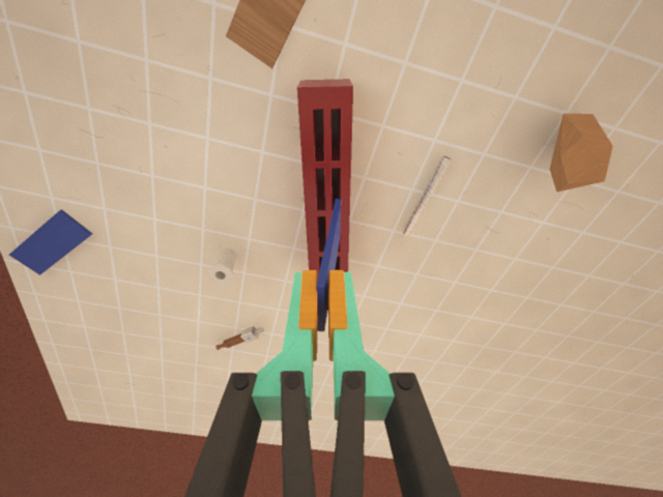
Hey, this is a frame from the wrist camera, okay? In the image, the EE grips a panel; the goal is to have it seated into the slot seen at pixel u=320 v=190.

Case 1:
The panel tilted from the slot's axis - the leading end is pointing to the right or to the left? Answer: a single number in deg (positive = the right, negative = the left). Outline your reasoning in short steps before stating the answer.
Leading end at (337, 219)
50 mm back along its center line: (327, 275)
If it were straight, that would be at (342, 275)
The difference has a component of 14.9 px to the left
At about 2.26 px/mm, that's 14.9 / 2.26 = 6.6 mm
Its tail end leans asin(6.6 / 50) = 8° that way, so its leading end points to the right
=> 8
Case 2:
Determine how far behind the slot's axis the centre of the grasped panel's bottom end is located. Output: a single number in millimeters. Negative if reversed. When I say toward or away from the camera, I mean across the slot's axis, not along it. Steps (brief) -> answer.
Leading end at (337, 219), slot at (320, 190)
Gap along the axis ≈ 16.1 mm
Pushed straight in, it lands at (336, 206)
Its miss has a component of 15.9 px away from the viewer
Scale that way ≈ 1.5 px/mm
Offset = 15.9 / 1.5 = 10.6 mm
=> 10.6
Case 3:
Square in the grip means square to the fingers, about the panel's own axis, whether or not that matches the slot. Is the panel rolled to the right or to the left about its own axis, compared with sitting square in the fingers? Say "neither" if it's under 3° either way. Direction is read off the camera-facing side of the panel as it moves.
neither
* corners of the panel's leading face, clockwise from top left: (335, 198), (341, 199), (339, 237), (334, 237)
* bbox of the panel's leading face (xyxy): [334, 198, 341, 237]
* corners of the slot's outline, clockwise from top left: (315, 168), (324, 168), (325, 210), (317, 211)
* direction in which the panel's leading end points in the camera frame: [0.13, -0.57, 0.81]
